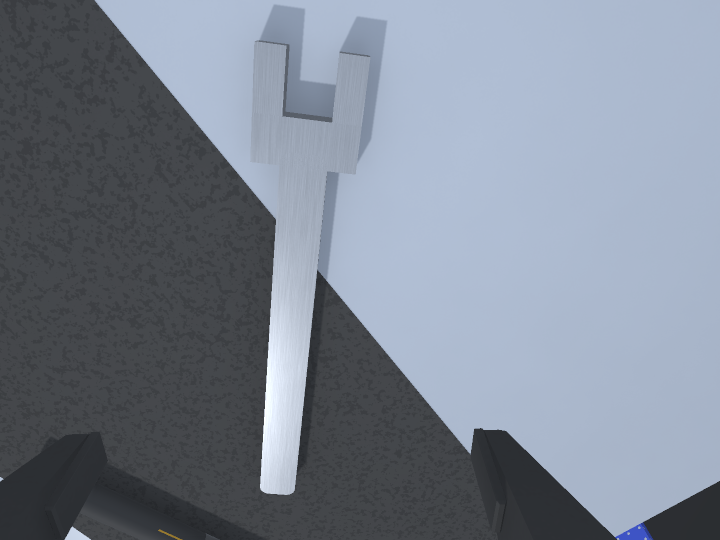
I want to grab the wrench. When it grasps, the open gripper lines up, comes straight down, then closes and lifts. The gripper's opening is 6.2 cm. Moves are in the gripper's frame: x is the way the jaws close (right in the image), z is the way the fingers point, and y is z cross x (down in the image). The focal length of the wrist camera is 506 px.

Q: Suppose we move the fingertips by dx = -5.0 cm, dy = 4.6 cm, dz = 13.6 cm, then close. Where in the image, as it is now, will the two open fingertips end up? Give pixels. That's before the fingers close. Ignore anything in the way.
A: (145, 294) and (284, 294)

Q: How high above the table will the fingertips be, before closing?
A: 0.4 cm

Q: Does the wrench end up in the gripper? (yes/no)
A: no
